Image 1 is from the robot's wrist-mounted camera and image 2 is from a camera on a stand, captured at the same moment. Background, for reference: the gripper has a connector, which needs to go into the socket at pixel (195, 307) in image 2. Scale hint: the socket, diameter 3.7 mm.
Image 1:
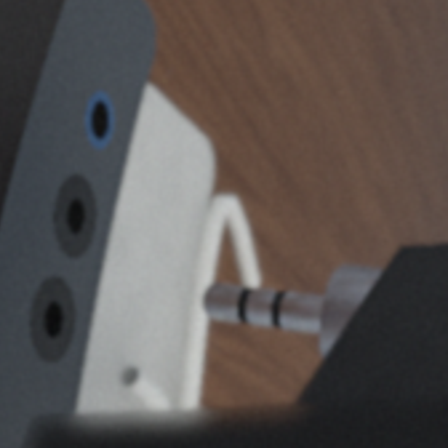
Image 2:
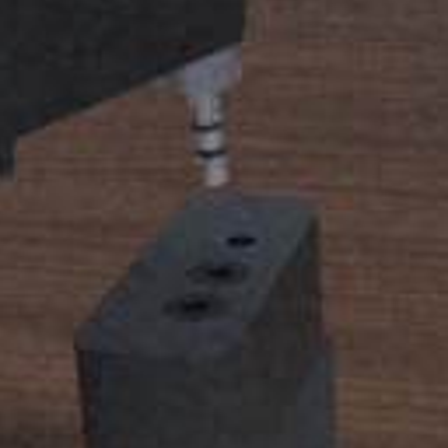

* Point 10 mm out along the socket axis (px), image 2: (190, 234)
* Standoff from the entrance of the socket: 15.5 mm
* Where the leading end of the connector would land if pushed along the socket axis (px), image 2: (222, 296)
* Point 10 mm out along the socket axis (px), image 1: (139, 325)
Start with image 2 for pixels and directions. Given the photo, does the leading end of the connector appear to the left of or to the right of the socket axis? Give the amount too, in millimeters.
Right, 3.5 mm
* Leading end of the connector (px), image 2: (216, 183)
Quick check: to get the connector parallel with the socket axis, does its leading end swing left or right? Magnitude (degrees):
Left, 5°
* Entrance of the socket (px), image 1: (53, 319)
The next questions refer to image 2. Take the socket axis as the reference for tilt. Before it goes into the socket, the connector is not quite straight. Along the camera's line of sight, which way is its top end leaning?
Toward the camera
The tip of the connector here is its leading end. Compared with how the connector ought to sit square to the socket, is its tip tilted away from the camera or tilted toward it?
Away from the camera
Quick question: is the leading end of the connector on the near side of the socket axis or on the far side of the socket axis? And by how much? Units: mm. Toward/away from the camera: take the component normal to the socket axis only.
Far side, 2.8 mm
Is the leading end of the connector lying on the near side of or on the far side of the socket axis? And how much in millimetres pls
Far side, 2.8 mm
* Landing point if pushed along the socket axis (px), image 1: (72, 292)
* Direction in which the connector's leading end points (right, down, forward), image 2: [0.08, 0.88, 0.46]
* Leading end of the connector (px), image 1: (207, 299)
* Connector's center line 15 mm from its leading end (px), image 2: (199, 71)
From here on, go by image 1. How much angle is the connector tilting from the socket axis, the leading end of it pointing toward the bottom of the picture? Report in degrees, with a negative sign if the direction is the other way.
-4
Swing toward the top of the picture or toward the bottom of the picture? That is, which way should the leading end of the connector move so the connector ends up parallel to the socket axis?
Down
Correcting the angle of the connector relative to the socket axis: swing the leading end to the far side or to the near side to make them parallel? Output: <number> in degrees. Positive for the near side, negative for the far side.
5
